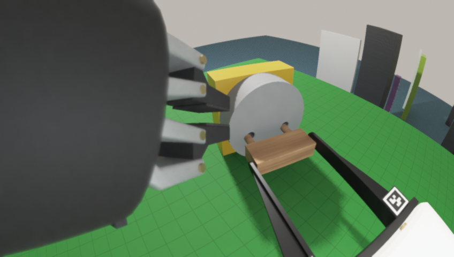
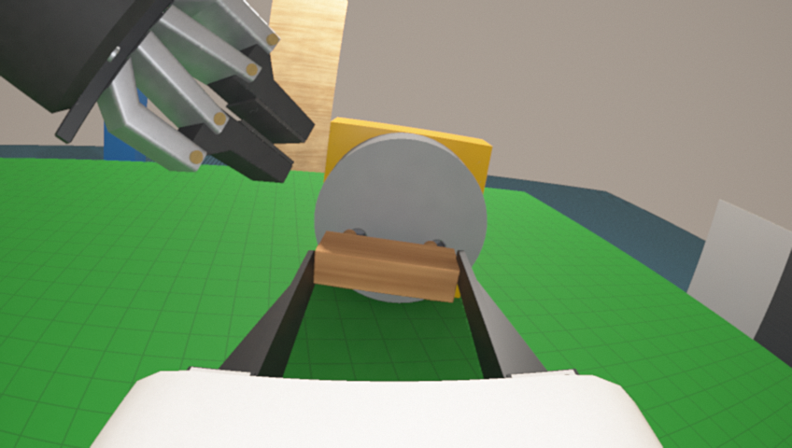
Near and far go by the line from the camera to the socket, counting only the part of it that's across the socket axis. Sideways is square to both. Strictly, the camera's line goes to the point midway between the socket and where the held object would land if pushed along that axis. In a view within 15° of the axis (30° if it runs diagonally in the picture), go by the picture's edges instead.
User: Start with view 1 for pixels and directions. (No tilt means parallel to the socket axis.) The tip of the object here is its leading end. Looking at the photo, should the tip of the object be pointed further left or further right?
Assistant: It should be pointed further left.

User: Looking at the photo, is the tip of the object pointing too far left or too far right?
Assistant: It's pointing too far right.

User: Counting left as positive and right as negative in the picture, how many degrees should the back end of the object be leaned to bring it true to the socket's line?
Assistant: -2°

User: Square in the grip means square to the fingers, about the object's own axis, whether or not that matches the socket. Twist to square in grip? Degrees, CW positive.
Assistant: -8°

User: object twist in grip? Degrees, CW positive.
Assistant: +8°

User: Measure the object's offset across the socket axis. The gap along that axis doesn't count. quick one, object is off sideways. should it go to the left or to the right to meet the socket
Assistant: to the right

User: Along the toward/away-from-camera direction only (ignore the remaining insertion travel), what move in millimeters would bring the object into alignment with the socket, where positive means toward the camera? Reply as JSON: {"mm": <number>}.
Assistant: {"mm": -3}

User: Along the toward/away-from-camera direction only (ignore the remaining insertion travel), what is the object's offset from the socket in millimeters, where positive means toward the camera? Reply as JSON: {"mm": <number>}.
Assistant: {"mm": 3}
